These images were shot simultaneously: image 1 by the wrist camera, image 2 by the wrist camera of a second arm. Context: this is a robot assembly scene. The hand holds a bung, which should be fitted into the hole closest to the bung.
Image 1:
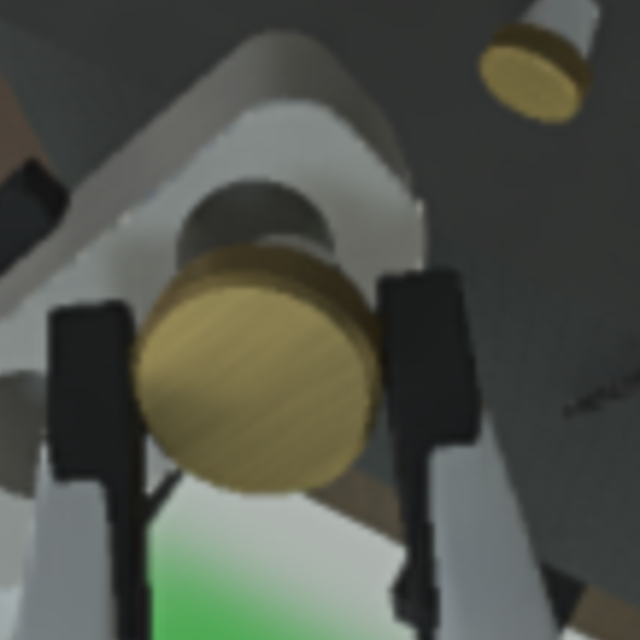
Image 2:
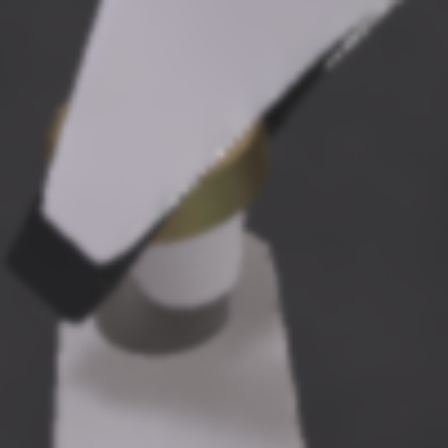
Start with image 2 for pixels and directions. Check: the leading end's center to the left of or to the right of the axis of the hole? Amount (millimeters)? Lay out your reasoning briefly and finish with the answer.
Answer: Leading end at (189, 268), hole at (162, 307)
Gap along the axis ≈ 4.6 mm
Pushed straight in, it lands at (192, 298)
Its miss has a component of 31.2 px to the right
Scale that way ≈ 8.33 px/mm
Offset = 31.2 / 8.33 = 3.7 mm
Answer: right, 3.7 mm
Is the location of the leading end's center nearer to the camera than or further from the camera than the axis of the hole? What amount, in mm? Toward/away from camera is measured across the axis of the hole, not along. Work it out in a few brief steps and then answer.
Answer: Image 2: leading end at (189, 268), hole at (162, 307)
Image 1: leading end at (288, 289), hole at (255, 254)
Let g be the gap along the axis, d the offset away from image 2's camera, and s the offset to the right in image 2
s ≈ 3.7 mm
In image 2 it looks 4.1 mm out along the axis: 0.76 g + 0.65 d - 0.01 s = 4.1
In image 1 it looks 3.6 mm out along the axis: 0.37 g - 0.62 d + 0.69 s = 3.6
Solving: g = 4.6 mm, d = 1.0 mm
Answer: further, 1.0 mm
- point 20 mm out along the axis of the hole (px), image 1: (257, 335)
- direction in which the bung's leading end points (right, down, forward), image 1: [0.15, -0.33, 0.93]
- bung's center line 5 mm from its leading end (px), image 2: (182, 239)
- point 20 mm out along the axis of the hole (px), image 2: (144, 167)
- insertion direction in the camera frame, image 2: [0.08, 0.66, 0.75]
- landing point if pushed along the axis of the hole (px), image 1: (286, 271)
